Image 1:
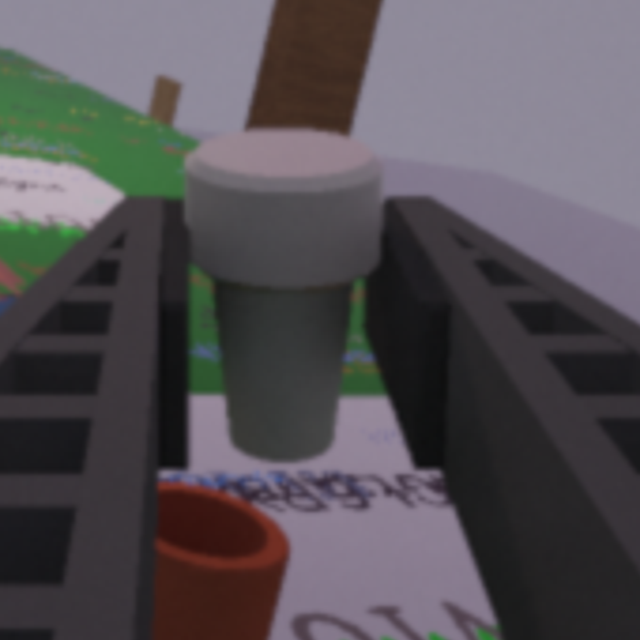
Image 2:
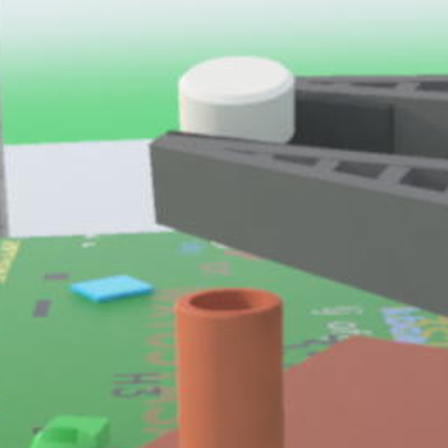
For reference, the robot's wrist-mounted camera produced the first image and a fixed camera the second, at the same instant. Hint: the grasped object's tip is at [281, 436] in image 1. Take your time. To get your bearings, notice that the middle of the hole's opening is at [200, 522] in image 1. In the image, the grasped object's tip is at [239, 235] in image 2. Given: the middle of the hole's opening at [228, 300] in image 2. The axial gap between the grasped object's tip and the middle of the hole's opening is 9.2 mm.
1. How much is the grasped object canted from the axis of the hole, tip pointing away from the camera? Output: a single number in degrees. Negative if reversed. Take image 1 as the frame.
9
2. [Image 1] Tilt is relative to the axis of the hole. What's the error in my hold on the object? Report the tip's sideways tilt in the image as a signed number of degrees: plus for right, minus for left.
12°
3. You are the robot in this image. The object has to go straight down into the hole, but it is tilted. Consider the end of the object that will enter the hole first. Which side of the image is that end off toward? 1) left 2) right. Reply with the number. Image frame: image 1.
2
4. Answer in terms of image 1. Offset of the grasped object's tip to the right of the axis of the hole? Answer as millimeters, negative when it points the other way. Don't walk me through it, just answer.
5.2
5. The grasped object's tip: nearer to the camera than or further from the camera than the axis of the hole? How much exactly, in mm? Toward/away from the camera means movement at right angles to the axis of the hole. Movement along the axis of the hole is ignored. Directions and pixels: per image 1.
1.5 mm further
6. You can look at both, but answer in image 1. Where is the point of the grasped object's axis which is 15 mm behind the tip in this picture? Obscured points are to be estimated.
[282, 280]
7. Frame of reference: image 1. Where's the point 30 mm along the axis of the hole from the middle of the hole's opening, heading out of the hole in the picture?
[276, 204]
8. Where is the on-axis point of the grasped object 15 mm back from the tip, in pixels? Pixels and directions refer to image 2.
[237, 148]
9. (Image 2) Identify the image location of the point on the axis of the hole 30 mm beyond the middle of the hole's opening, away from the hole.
[224, 108]
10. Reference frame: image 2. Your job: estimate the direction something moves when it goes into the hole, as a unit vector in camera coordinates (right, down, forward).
[0.05, 0.94, 0.33]
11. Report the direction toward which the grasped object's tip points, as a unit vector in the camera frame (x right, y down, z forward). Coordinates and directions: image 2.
[0.08, 0.83, 0.56]
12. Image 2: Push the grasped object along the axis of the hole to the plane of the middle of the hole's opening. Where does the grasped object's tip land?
[240, 292]
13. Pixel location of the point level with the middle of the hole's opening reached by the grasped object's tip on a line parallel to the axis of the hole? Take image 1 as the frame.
[258, 531]
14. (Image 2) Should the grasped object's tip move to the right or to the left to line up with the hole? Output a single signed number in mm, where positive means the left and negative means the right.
1.8
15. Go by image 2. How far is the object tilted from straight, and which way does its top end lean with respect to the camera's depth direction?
15 degrees, top end toward the camera
